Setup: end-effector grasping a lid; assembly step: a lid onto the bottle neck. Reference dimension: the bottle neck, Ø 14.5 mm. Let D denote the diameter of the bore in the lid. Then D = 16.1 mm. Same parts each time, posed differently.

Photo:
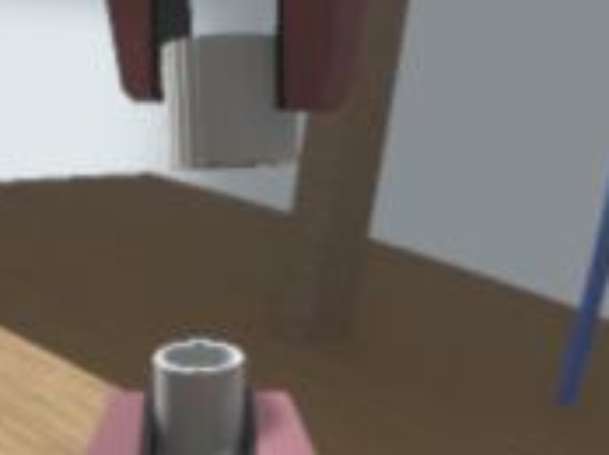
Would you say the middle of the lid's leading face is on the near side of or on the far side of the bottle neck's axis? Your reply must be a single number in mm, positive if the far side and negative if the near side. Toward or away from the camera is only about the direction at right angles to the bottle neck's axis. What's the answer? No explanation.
-0.7

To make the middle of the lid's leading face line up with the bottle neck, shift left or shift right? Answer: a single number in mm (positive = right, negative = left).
-5.4

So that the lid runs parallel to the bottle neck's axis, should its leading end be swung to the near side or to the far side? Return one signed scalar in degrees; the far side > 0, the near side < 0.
12

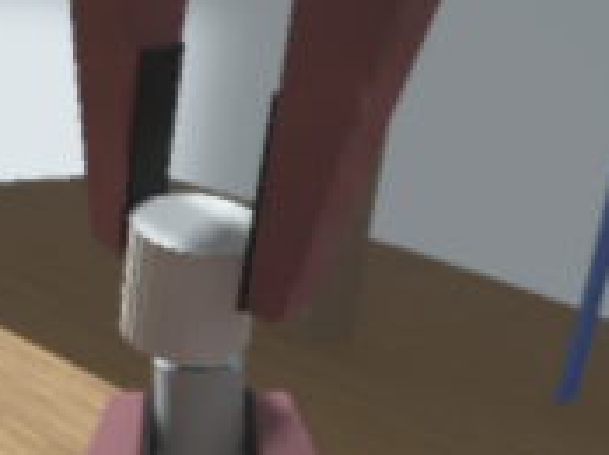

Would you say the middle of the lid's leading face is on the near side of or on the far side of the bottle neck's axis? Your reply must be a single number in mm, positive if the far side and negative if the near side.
-4.2

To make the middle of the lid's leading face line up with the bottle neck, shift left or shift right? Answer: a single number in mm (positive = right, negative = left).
2.2

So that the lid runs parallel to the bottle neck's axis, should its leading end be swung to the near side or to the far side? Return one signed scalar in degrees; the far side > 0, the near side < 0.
-14

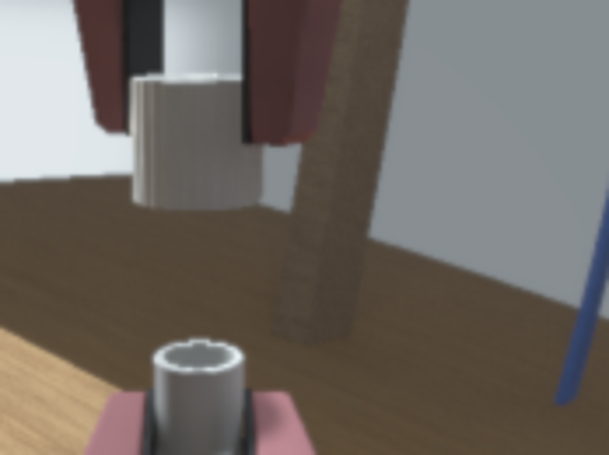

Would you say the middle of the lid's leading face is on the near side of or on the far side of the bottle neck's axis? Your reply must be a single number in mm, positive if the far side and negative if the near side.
0.0

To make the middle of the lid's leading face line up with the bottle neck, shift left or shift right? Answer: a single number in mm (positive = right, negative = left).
0.0

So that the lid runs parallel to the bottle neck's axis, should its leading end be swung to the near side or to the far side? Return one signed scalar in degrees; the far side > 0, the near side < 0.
0

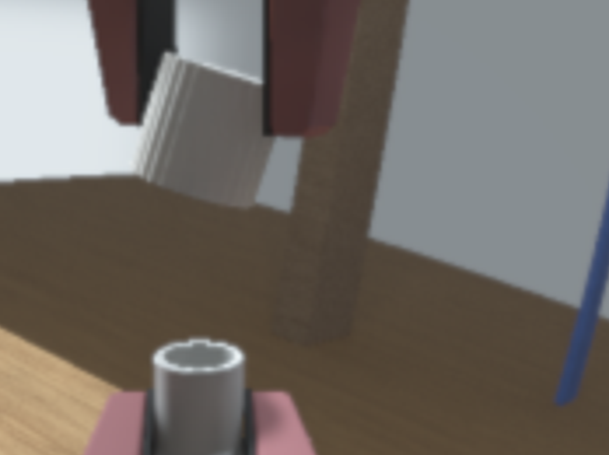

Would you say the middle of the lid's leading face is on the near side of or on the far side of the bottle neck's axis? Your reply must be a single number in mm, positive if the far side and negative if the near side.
1.5

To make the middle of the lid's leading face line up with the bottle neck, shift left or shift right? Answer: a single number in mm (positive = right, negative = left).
1.0

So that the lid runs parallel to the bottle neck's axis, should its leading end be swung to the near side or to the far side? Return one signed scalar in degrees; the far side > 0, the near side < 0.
0

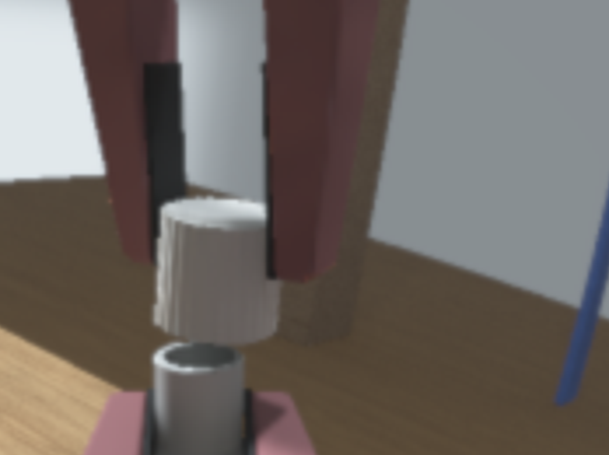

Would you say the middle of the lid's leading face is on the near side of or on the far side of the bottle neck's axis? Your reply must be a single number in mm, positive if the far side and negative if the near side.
4.7

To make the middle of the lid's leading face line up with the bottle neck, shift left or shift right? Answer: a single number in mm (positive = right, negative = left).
-2.9

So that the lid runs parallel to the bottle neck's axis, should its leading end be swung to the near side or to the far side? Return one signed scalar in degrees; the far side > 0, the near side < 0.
-2

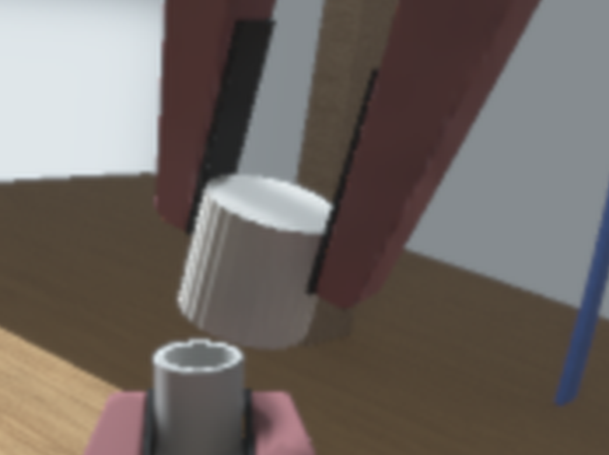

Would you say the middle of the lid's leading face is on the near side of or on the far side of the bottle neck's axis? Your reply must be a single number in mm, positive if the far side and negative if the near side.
-7.3

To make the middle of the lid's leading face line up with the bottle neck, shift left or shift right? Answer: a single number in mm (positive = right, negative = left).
-7.0

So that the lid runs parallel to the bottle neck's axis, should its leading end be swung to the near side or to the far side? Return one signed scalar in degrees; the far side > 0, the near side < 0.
-10

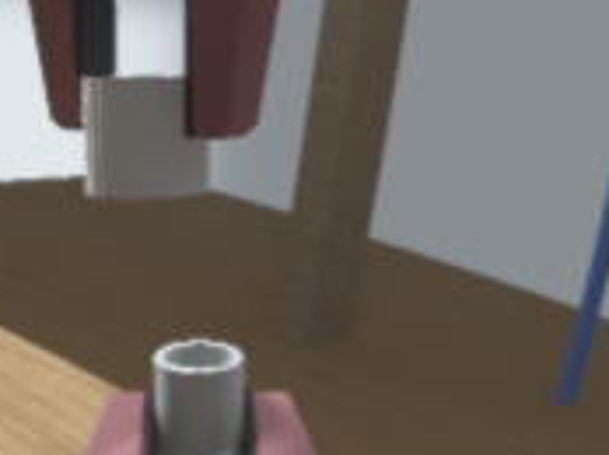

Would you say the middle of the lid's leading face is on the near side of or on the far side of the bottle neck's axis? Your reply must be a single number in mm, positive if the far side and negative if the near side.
7.0

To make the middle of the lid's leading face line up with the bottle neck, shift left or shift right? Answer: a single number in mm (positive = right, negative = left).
7.9

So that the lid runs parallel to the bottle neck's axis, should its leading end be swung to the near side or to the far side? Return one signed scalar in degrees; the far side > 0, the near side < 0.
3

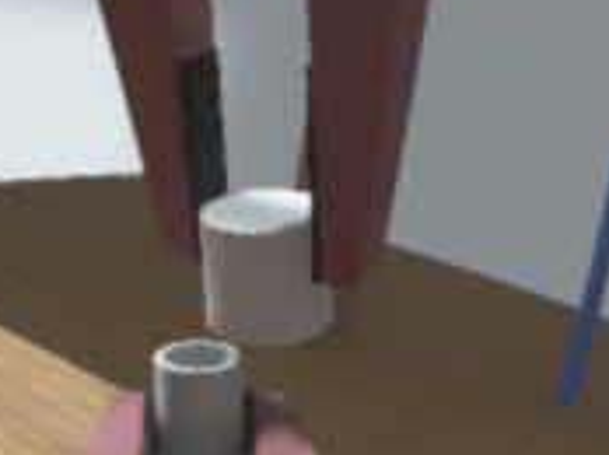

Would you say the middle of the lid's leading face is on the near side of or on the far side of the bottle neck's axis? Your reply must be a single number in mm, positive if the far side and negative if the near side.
3.0

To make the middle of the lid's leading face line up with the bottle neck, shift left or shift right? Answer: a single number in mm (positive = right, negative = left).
-11.5

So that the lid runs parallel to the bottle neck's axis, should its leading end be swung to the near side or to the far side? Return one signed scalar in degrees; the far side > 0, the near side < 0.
-8
